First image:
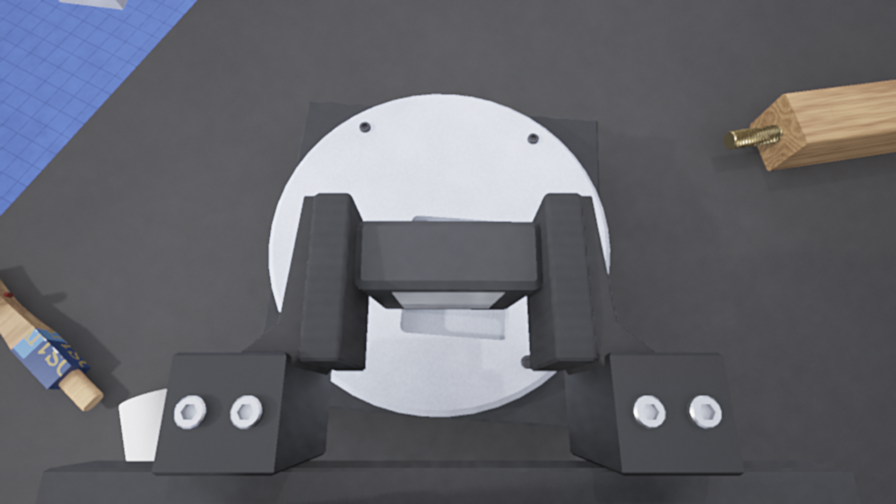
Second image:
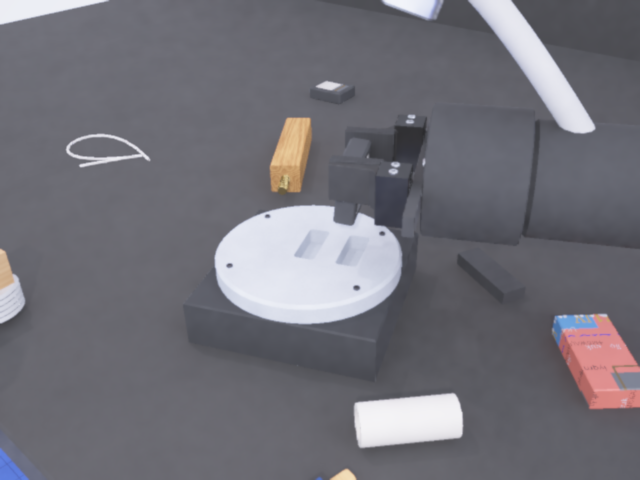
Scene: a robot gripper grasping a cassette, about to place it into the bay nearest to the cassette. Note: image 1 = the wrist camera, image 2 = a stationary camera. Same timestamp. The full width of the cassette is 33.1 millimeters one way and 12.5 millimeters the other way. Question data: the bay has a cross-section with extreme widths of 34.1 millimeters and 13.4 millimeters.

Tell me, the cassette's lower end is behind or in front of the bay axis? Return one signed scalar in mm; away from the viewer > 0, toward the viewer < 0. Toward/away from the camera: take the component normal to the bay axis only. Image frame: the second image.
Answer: -2.2
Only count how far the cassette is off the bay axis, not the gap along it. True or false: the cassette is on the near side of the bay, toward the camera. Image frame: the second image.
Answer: True
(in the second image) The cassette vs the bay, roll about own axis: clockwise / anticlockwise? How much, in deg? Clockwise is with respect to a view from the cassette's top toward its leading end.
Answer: 5° anticlockwise
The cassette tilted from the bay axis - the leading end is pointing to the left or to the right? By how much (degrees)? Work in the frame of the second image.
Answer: 6° left
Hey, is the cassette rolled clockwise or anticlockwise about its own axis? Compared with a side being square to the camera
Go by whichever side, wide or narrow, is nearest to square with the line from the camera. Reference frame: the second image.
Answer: clockwise
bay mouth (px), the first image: [454, 315]
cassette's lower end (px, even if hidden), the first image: [445, 286]
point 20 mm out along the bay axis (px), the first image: [455, 302]
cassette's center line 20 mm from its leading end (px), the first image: [447, 273]
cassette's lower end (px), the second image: [348, 212]
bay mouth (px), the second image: [353, 250]
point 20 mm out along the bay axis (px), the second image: [353, 222]
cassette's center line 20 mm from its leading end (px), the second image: [352, 182]
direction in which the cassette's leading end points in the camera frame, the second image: [-0.08, 0.84, 0.54]
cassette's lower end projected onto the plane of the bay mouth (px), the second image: [348, 252]
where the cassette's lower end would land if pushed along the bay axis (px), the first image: [446, 307]
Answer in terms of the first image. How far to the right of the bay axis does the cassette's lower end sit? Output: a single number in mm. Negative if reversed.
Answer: -2.7
